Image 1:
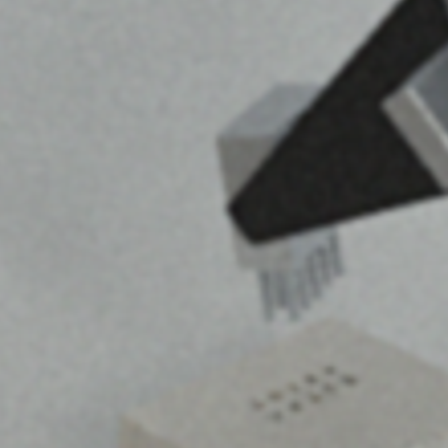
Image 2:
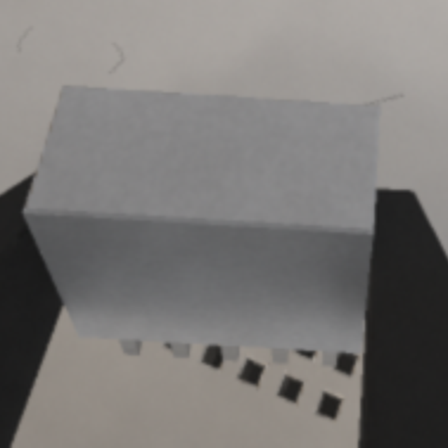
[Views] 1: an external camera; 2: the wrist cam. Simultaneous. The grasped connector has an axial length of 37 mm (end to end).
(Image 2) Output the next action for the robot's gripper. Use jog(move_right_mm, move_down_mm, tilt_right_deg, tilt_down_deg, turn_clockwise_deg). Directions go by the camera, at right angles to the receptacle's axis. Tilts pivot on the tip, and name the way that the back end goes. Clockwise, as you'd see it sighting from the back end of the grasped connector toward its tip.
jog(1.3, 0.7, -1, 15, 18)
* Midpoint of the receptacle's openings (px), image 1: (303, 391)
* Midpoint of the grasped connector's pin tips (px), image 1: (305, 297)
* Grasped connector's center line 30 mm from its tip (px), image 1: (279, 144)
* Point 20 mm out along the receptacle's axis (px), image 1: (311, 296)
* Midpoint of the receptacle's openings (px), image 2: (260, 350)
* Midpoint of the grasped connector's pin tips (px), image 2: (235, 327)
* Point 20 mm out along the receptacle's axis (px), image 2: (247, 335)
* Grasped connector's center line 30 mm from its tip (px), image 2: (216, 195)
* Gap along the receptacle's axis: 20.4 mm
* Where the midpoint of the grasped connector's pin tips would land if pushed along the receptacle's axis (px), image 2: (250, 344)
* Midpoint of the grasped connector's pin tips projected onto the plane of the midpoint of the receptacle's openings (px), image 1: (297, 394)
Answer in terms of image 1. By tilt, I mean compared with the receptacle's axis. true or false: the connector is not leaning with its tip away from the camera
true
